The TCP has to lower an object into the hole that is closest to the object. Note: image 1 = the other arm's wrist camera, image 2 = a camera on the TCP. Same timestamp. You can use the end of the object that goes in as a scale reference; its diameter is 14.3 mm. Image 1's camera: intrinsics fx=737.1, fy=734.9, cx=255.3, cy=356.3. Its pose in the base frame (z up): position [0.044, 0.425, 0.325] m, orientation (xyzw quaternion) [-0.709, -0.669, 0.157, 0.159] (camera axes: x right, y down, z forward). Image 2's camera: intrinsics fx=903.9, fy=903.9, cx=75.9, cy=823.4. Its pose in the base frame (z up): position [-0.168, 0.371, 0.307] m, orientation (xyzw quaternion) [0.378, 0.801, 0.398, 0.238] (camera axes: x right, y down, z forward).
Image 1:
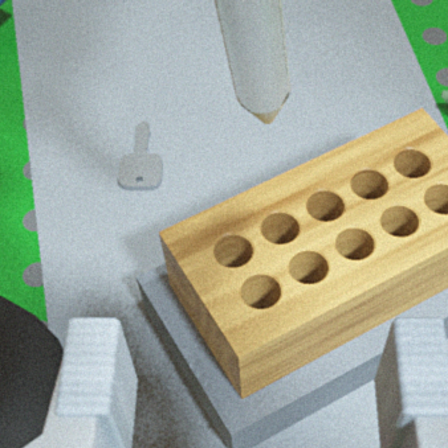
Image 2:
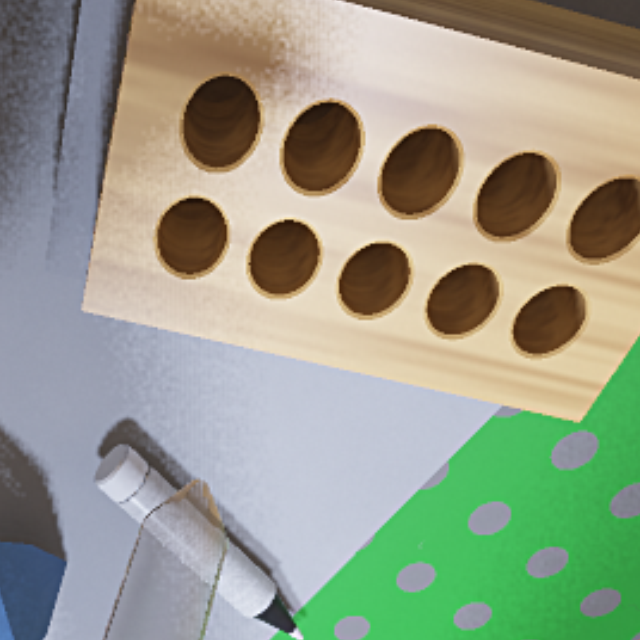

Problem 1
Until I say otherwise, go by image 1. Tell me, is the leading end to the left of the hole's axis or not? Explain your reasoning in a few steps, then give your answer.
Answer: Leading end at (267, 118), hole at (260, 290)
Gap along the axis ≈ 90.1 mm
Pushed straight in, it lands at (266, 289)
Its miss has a component of 5.9 px to the right
Scale that way ≈ 2.62 px/mm
Offset = 5.9 / 2.62 = 2.3 mm
=> no

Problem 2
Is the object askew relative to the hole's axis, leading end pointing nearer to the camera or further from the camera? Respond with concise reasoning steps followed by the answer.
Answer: If it were straight, the object would be seen about 44° from end-on
It's seen about 35° from end-on
Its rear end leans 44 - 35 = 9° nearer to the camera, so its leading end points further from the camera
=> further
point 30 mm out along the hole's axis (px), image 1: (260, 245)
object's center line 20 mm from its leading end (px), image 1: (259, 70)
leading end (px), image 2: (199, 488)
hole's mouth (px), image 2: (191, 238)
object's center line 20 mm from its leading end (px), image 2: (174, 570)
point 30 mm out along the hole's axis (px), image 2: (190, 304)
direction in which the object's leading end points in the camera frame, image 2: [0.26, -0.82, 0.50]
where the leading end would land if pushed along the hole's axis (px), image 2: (199, 244)
